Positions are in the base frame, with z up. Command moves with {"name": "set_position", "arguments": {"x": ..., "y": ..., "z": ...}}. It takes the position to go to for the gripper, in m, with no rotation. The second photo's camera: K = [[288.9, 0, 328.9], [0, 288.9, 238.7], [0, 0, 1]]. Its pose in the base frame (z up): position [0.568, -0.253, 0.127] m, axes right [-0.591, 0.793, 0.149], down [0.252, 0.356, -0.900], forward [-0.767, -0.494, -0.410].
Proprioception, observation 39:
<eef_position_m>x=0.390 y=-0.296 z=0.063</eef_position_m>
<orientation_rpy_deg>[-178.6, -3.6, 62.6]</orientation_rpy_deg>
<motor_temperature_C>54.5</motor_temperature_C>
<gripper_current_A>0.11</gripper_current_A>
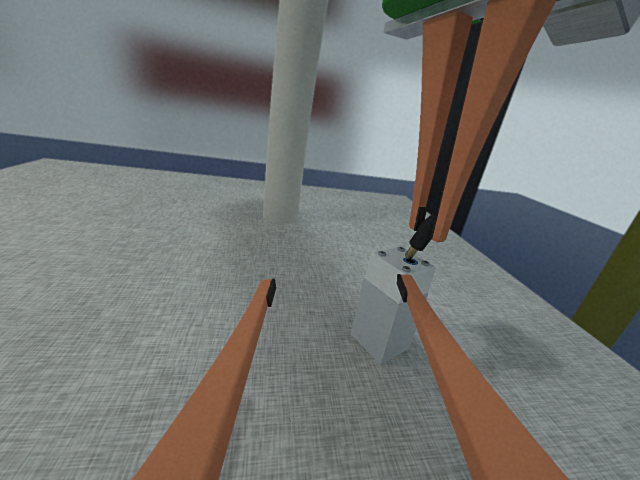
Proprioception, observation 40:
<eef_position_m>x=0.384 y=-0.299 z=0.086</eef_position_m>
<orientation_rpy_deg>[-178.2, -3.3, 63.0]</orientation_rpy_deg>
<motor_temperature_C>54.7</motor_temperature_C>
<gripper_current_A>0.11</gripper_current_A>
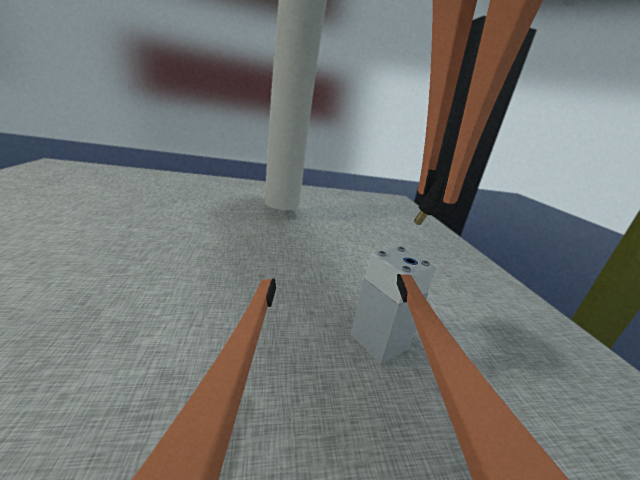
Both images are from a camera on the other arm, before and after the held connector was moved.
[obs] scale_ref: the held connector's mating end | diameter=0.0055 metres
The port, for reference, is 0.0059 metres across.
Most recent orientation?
[-178.2, -3.3, 63.0]
